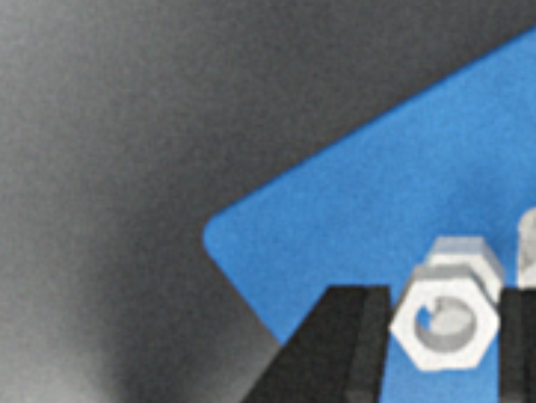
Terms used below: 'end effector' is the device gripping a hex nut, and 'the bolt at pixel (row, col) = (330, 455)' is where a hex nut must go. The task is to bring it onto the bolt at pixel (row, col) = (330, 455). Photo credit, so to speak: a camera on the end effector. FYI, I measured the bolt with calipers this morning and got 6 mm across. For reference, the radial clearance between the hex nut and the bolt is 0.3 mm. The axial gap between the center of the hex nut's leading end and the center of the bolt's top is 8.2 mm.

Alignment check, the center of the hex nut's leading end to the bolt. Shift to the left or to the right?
Right

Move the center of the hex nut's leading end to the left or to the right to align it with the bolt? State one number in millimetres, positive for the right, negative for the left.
2

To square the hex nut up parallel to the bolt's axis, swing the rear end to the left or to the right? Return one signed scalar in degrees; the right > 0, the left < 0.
-4

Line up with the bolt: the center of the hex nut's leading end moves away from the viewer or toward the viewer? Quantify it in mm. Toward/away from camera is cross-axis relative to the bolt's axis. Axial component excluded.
8 mm away

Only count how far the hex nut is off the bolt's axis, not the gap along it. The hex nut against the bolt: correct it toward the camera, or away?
away

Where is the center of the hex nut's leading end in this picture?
x=444, y=305

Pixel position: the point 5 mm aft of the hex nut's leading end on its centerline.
x=445, y=324

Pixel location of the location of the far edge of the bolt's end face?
x=452, y=351

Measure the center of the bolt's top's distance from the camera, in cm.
12.6 cm

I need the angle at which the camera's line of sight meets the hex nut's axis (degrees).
23

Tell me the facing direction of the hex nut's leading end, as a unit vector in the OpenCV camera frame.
[-0.06, -0.36, 0.93]

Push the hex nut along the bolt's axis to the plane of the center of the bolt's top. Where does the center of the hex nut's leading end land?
x=449, y=268

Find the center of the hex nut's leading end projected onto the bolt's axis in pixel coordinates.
x=451, y=369
